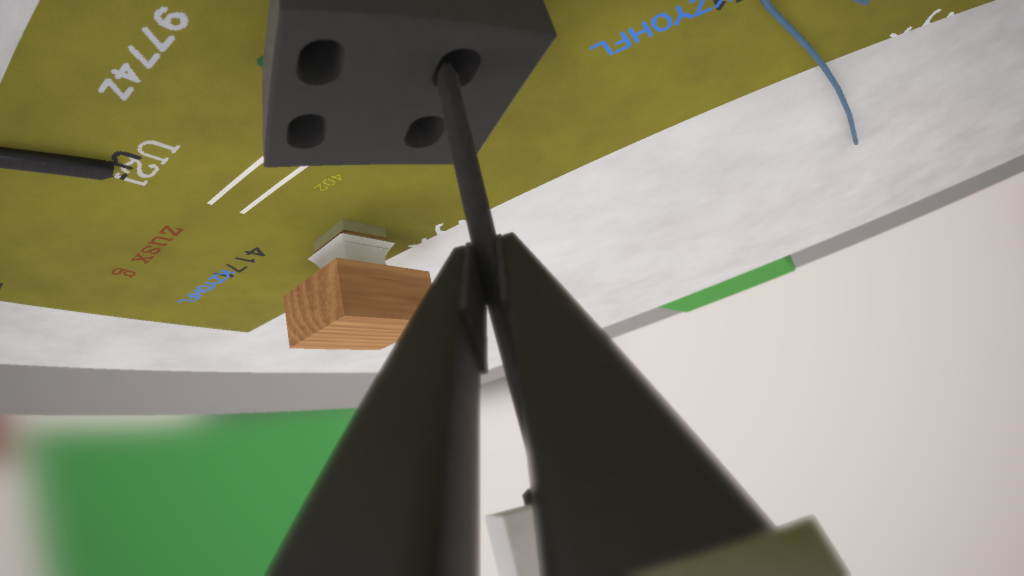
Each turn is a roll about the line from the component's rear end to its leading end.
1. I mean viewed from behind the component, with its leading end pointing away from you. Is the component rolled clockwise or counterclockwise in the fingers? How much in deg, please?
clockwise, 32 degrees
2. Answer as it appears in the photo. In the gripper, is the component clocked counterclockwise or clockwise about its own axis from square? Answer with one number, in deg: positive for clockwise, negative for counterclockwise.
32
